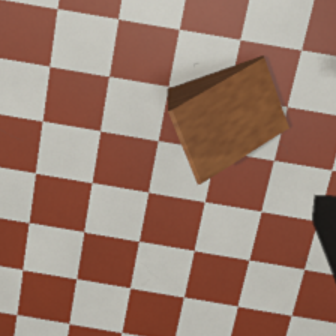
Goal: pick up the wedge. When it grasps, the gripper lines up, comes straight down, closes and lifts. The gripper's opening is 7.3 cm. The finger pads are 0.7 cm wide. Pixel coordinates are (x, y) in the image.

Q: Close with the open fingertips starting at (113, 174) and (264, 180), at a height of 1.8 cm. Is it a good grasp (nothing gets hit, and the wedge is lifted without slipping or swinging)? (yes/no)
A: no
